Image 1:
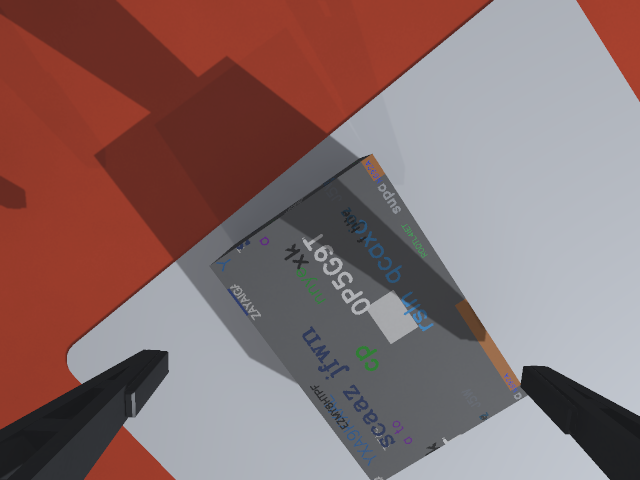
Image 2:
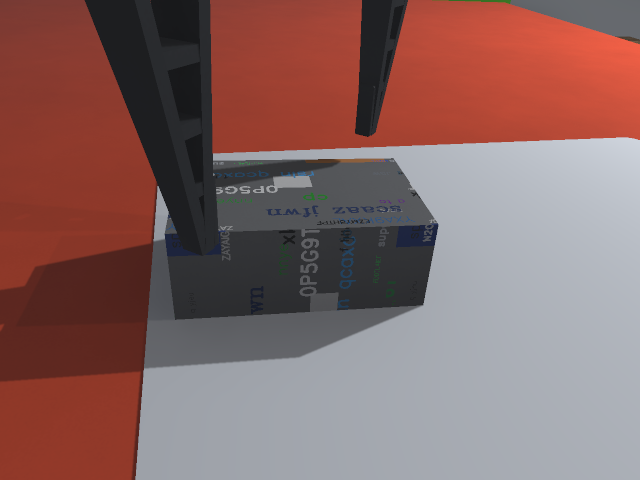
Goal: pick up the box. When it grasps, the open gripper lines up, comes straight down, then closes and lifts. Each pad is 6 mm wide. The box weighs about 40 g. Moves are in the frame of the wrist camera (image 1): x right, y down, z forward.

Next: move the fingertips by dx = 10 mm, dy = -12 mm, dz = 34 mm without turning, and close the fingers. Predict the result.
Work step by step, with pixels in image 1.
Open fingertips: (233, 296) and (498, 308)
Their height above the table: 8 mm
Way in: clear.
The fingers overlap it by 26 mm from their tips.
Width at the pads: 72 mm
Once gripped, the pads press on it about 30° from head-on.
Weight: about 40 g
Center of mass: (366, 312), 1 mm horizontally from the middle of where it's gripped
The pads can hold that.
Answer: It's held firmly, and lifts cleanly.
